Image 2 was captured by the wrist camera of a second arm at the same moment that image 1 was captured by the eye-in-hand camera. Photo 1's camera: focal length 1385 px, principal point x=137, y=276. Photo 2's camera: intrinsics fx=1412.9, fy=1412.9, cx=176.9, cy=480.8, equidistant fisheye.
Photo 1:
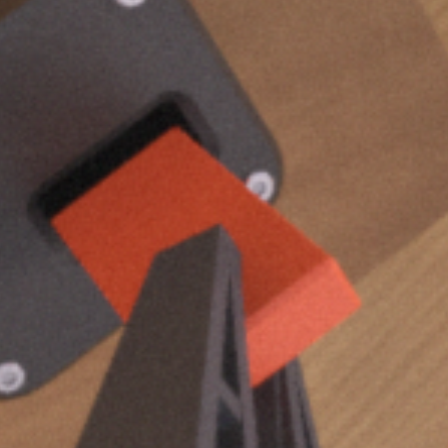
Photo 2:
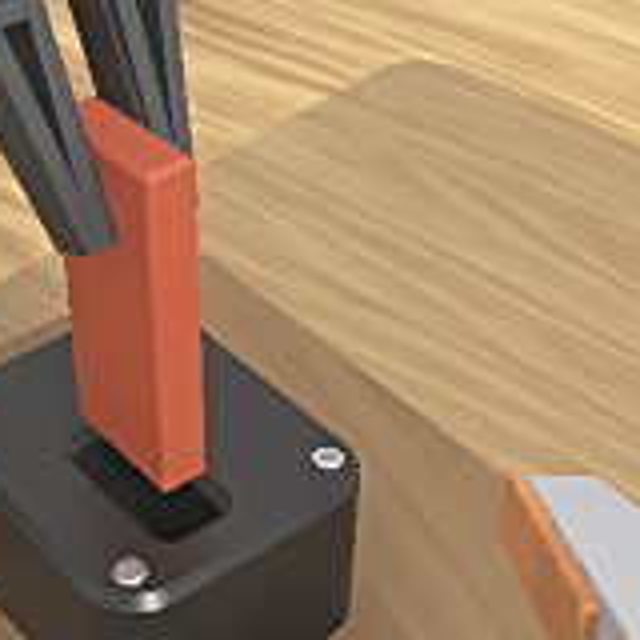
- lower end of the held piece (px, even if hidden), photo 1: x=125, y=191
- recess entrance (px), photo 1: x=125, y=179
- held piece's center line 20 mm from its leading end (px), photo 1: x=180, y=250
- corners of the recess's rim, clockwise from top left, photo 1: x=35, y=204, x=176, y=98, x=213, y=154, x=75, y=258
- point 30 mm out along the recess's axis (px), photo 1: x=210, y=267
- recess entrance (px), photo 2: x=145, y=473
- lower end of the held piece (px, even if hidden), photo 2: x=141, y=444
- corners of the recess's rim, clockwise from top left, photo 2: x=69, y=444, x=125, y=414, x=225, y=504, x=166, y=537
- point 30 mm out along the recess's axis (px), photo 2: x=131, y=281
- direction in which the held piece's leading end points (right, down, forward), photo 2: [0.04, 0.72, 0.70]
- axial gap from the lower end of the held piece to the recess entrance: 3.9 mm
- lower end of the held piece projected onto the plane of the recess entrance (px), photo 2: x=143, y=467
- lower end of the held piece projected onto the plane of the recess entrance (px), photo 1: x=116, y=181
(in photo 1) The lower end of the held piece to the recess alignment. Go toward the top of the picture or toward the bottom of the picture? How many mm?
0.2 mm up
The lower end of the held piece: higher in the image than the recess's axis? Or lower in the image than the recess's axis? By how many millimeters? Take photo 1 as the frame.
0.2 mm lower
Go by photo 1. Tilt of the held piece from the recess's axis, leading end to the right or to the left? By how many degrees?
0°
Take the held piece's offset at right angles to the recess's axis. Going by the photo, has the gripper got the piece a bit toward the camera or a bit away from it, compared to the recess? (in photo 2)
A bit away from the camera, 1.2 mm.
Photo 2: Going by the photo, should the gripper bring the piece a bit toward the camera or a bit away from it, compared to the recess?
A bit toward the camera, 1.2 mm.
